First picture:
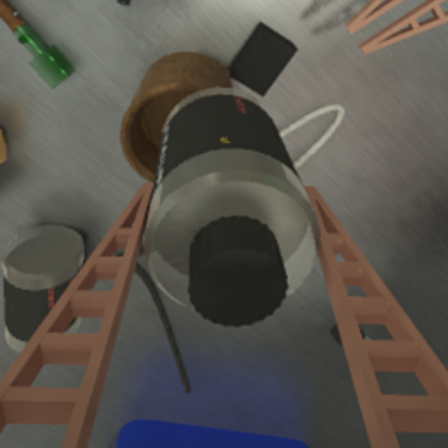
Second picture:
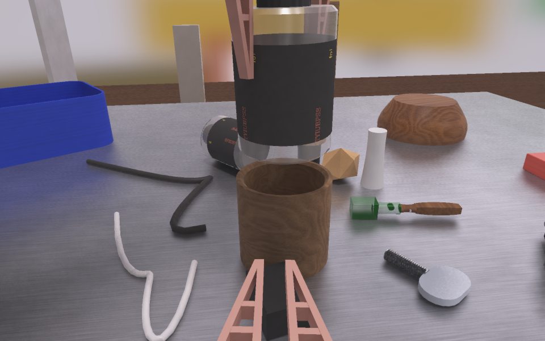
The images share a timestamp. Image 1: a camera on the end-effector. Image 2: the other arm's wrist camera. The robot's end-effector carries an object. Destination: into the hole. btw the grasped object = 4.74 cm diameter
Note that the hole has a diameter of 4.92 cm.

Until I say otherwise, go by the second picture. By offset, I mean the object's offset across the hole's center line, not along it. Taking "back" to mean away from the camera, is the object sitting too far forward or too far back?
too far forward

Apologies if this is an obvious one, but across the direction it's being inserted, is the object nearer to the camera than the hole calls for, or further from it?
nearer

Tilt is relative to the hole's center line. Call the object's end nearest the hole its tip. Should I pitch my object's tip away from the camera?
No.

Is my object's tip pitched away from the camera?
Yes.

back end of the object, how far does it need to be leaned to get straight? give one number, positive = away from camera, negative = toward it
+2°
